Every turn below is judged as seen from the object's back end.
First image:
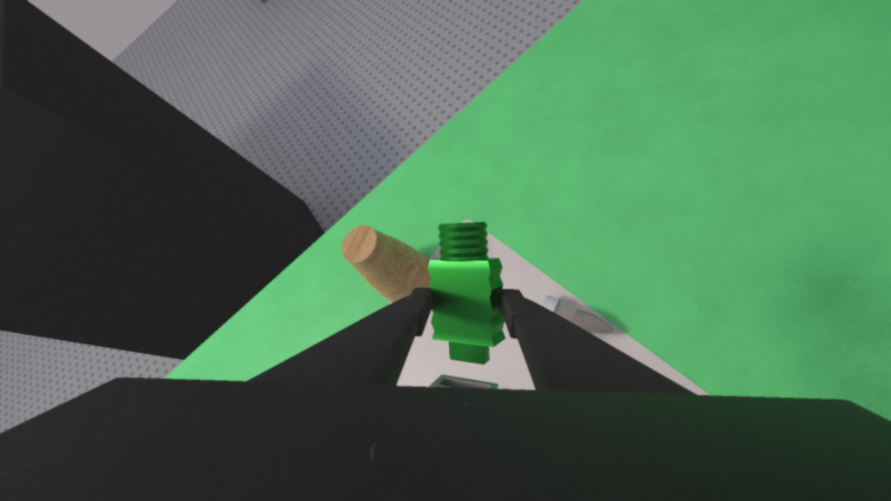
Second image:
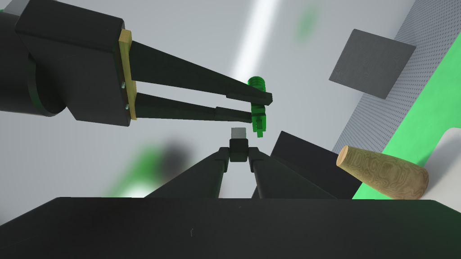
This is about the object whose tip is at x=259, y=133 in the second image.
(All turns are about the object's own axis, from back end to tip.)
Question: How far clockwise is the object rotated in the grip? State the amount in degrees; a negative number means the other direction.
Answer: 28
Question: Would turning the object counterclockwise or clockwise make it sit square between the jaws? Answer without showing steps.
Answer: Counterclockwise
